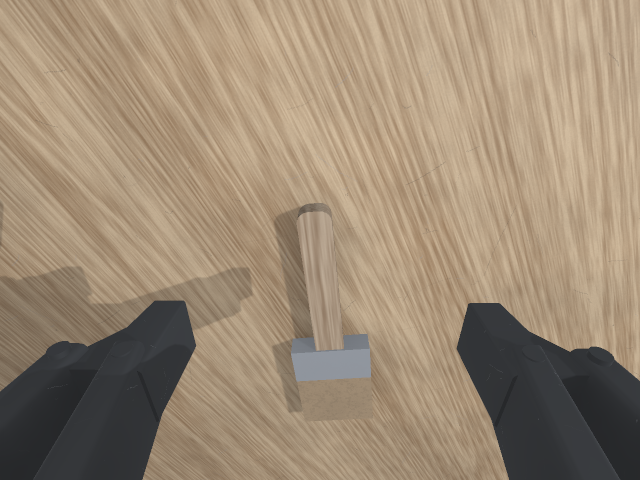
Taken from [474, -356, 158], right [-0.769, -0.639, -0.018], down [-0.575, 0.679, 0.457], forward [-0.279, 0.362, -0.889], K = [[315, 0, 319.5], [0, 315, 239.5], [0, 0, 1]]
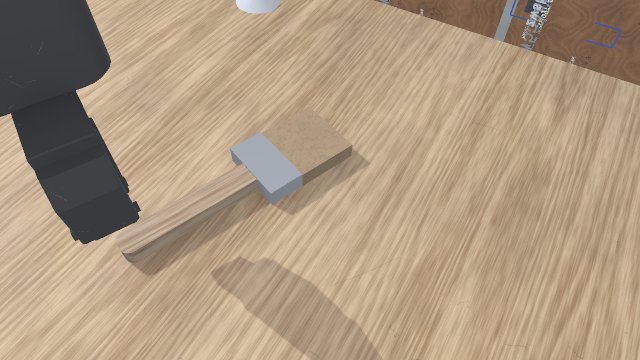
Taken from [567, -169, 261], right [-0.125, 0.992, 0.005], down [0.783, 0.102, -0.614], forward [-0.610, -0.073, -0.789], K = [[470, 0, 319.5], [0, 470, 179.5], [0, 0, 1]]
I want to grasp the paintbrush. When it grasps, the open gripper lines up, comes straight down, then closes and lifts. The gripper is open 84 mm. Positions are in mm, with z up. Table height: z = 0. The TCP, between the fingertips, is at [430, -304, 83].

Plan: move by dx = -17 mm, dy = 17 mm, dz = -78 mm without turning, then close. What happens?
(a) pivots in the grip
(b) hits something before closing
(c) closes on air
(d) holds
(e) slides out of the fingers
d

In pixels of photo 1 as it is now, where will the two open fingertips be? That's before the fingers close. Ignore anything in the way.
[255, 261] and [404, 261]

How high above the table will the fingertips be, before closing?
5 mm

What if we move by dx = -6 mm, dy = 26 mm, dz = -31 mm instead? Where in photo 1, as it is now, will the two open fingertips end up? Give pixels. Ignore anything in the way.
[200, 317] and [394, 319]

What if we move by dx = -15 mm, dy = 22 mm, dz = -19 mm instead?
[215, 341] and [424, 343]

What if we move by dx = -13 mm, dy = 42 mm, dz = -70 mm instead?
[222, 292] and [369, 294]
